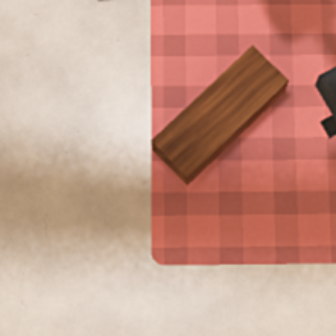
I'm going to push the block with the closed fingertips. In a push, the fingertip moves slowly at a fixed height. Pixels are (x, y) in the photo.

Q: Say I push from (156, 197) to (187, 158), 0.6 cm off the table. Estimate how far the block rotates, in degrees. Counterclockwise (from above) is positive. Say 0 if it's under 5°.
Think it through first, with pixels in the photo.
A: In the photo, it goes mostly up.
The center of mass is at (219, 115).
The push's line passes through the center of mass.
Pushing up, through the center of mass, slides it with almost no turn.
Answer: 0
